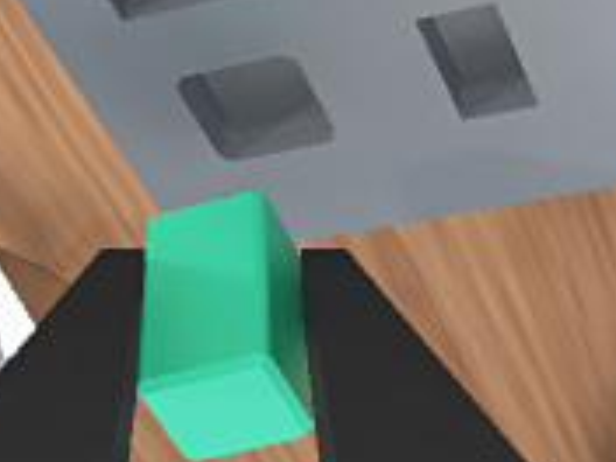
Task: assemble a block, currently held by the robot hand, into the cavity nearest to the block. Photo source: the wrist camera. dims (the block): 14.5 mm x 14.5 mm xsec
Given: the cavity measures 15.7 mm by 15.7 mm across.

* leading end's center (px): [225, 236]
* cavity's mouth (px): [256, 110]
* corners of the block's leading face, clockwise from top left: [153, 215], [257, 187], [296, 256], [195, 281]
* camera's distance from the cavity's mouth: 15.8 cm
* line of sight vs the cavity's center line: 50°
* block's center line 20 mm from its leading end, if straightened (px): [204, 409]
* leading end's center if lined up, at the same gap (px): [247, 196]
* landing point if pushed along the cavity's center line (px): [235, 149]
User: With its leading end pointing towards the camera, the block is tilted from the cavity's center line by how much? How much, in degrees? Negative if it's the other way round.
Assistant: -2
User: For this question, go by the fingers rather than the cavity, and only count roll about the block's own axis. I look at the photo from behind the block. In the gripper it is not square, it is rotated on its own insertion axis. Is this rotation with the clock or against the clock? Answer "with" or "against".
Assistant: against
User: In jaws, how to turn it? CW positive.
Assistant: +22°
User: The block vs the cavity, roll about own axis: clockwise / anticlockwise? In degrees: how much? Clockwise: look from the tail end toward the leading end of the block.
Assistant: clockwise, 2°
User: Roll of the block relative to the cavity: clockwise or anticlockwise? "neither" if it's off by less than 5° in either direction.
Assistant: neither
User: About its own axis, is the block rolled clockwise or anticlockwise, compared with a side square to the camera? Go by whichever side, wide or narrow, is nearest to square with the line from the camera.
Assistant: anticlockwise
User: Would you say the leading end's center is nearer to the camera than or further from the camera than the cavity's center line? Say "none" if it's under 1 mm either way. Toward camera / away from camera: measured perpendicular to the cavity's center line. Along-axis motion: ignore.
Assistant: further
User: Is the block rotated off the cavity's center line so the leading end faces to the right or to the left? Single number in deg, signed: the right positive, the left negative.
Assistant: -6
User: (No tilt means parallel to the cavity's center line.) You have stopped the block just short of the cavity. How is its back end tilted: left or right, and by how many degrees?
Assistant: Right, 6°
